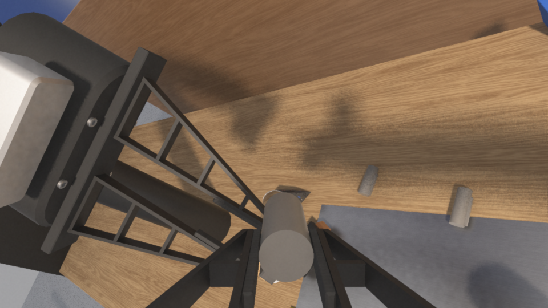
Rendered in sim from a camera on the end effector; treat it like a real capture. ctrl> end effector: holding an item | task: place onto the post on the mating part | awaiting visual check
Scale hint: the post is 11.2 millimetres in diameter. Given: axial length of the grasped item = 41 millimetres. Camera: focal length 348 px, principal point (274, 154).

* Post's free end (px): (272, 278)
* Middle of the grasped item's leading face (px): (283, 210)
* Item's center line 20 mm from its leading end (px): (284, 229)
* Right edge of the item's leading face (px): (302, 210)
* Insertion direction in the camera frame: [0.01, -0.14, 0.99]
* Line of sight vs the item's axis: 18°
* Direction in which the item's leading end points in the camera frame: [0.01, -0.14, 0.99]
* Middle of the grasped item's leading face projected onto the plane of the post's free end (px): (283, 202)
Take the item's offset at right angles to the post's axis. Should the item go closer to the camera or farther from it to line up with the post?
Farther
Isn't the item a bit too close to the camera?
Yes
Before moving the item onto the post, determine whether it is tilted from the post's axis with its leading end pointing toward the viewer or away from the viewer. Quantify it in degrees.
0°
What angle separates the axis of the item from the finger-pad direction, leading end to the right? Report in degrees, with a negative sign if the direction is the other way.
0
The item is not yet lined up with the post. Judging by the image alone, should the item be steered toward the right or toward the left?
Toward the left
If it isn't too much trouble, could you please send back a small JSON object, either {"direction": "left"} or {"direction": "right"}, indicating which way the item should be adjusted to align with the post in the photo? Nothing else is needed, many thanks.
{"direction": "left"}
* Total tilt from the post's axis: 0°
